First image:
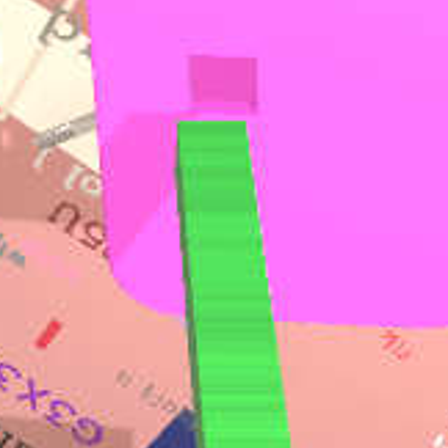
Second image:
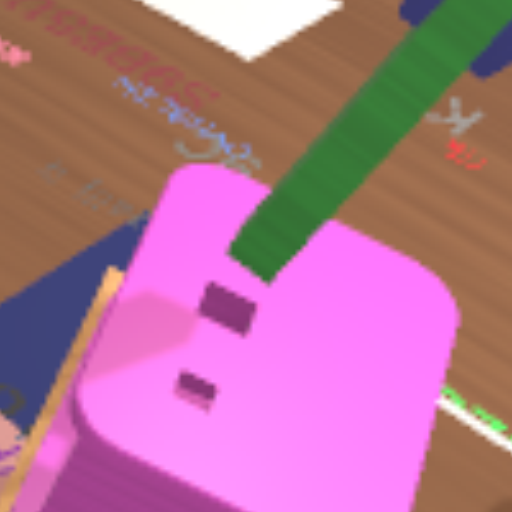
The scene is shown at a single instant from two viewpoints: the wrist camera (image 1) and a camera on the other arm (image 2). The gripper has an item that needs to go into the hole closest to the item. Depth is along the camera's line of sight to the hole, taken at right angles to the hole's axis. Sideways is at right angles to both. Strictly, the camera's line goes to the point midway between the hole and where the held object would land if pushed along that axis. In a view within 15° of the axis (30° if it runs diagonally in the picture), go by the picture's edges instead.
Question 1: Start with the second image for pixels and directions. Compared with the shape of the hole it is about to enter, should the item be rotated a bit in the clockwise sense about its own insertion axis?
No

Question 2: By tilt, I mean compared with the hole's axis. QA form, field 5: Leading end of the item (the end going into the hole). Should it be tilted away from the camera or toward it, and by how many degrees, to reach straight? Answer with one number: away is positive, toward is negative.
-5°

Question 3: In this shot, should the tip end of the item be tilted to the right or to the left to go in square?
It should be tilted to the right.

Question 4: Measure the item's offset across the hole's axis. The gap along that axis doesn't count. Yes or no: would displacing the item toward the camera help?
No
